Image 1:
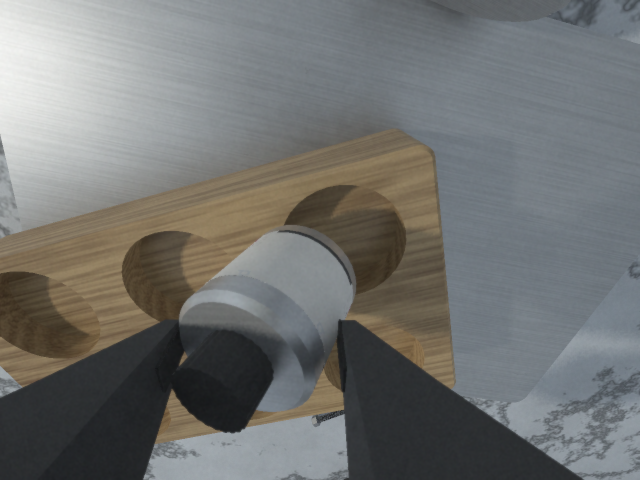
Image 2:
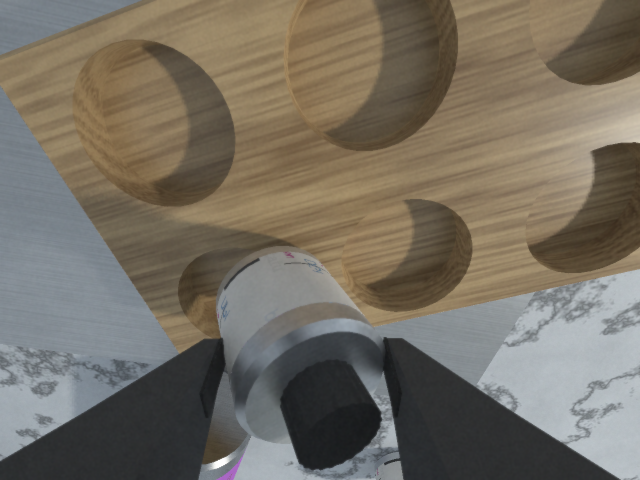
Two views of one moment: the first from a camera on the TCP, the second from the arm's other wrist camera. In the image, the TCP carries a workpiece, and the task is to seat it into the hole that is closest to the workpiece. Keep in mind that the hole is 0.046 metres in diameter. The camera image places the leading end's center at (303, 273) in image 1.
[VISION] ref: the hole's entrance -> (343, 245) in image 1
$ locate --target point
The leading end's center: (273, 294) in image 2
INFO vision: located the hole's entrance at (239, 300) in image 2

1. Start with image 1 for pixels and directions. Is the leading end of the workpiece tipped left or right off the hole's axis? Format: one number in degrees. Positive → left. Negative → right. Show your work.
Leading end at (303, 273)
50 mm back along its center line: (219, 386)
If it were straight, that would be at (299, 399)
The difference has a component of 81.6 px left
At about 4.45 px/mm, that's 81.6 / 4.45 = 18.3 mm
Its back end leans asin(18.3 / 50) = 21° that way, so its leading end points right
Answer: -21
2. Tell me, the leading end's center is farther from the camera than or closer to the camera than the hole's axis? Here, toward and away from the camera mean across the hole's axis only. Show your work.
Image 1: leading end at (303, 273), hole at (343, 245)
Image 2: leading end at (273, 294), hole at (239, 300)
Let g be the gap along the axis, d the offset away from image 1's camera, and s the offset to the right in image 1
s ≈ -14.9 mm
In image 1 it looks 7.2 mm out along the axis: 0.48 g + 0.87 d + 0.12 s = 7.2
In image 2 it looks -5.4 mm out along the axis: 0.64 g - 0.69 d + 0.34 s = -5.4
Solving: g = 6.7 mm, d = 6.7 mm
Answer: farther
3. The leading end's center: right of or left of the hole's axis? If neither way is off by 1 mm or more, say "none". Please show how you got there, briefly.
Leading end at (303, 273), hole at (343, 245)
Gap along the axis ≈ 6.6 mm
Pushed straight in, it lands at (304, 263)
Its miss has a component of 40.2 px left
Scale that way ≈ 2.7 px/mm
Offset = 40.2 / 2.7 = 14.9 mm
Answer: left
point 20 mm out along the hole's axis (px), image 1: (348, 276)
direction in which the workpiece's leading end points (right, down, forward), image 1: [0.36, -0.44, 0.83]
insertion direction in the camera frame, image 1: [-0.01, -0.47, 0.89]
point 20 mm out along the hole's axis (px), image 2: (226, 339)
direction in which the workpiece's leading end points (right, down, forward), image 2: [-0.37, -0.42, 0.83]
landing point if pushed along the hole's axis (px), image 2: (275, 283)
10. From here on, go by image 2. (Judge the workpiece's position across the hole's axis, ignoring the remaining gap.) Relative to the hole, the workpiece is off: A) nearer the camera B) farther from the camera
A
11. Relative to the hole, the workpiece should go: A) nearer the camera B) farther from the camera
B
